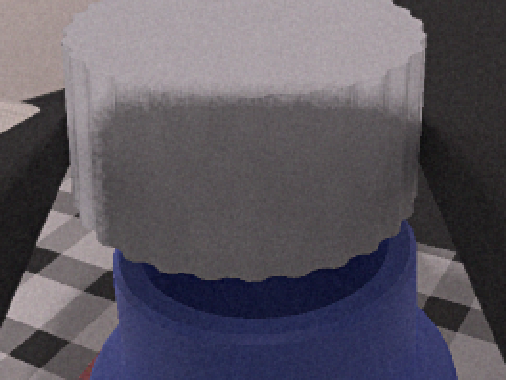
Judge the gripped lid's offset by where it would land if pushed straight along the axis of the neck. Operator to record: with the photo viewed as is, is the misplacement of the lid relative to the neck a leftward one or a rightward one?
Leftward
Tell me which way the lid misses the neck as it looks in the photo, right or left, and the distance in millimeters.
Left, 2.4 millimeters
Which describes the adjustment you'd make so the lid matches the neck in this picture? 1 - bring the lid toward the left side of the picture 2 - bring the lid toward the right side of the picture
2
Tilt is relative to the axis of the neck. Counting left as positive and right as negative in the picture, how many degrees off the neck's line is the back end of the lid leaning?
-3°
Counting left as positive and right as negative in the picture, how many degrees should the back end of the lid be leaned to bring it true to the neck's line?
3°
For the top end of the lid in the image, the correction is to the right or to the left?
left
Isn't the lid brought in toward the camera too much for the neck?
No
